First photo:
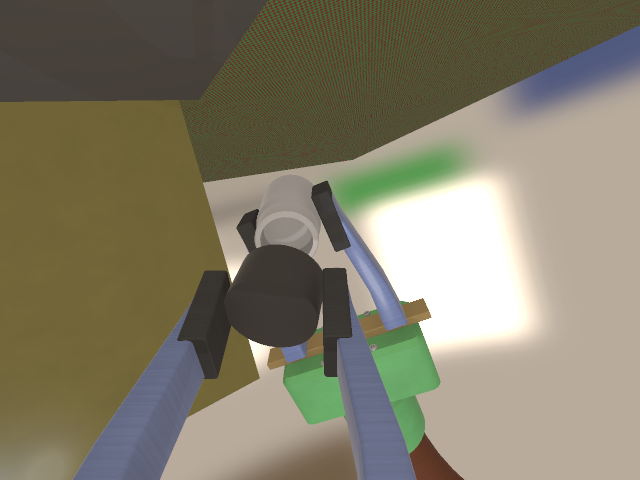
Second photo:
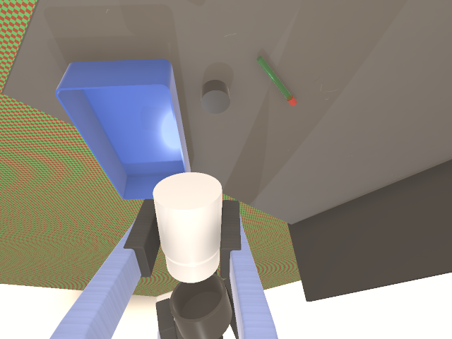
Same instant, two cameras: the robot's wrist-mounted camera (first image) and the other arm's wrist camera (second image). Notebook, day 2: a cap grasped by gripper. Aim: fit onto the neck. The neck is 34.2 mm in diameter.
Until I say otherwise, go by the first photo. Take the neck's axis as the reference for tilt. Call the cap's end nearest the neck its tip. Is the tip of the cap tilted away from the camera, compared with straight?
No
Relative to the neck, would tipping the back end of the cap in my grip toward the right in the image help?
Yes
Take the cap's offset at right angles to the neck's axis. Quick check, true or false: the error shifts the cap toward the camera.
False
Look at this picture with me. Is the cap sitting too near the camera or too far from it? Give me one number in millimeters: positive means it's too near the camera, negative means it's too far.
-5 mm
